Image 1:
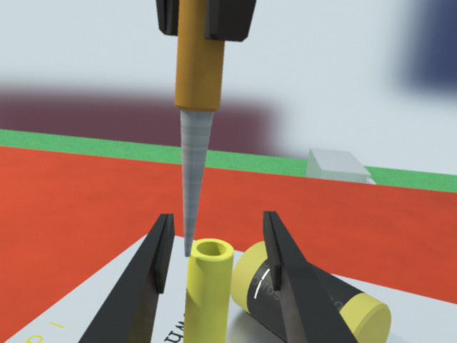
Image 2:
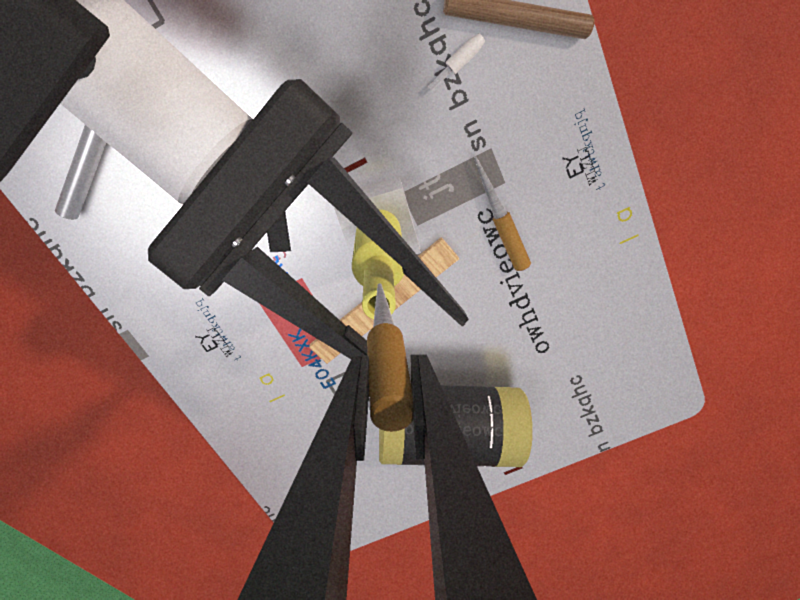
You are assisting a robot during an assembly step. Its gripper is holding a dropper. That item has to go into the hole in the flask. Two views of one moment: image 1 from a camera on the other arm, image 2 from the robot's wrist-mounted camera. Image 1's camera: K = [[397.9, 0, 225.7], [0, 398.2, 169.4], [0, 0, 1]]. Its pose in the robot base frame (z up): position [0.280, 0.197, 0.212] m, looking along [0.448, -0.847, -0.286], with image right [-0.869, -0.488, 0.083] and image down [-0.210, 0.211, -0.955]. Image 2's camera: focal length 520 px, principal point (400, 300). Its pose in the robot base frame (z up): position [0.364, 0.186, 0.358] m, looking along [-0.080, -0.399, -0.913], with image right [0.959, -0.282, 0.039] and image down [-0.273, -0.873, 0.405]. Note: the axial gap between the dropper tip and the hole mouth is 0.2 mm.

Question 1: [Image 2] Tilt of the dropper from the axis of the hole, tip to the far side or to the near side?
near side

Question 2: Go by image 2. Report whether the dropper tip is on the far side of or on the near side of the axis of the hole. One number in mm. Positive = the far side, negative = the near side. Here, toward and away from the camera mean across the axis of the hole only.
-9.5

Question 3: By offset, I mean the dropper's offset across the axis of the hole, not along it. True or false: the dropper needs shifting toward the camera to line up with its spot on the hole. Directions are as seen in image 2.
False

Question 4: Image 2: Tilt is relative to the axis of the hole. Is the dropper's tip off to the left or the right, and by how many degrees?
The left, 2.2°
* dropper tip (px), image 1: (187, 256)
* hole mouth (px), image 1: (211, 248)
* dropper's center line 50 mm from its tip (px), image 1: (198, 89)
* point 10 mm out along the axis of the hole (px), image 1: (214, 219)
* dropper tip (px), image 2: (379, 285)
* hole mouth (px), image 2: (378, 305)
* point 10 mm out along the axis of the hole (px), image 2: (378, 315)
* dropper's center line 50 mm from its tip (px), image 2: (385, 345)
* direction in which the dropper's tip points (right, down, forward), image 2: [-0.08, -0.44, 0.90]
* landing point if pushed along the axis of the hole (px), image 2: (379, 285)
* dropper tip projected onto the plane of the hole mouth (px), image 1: (187, 256)
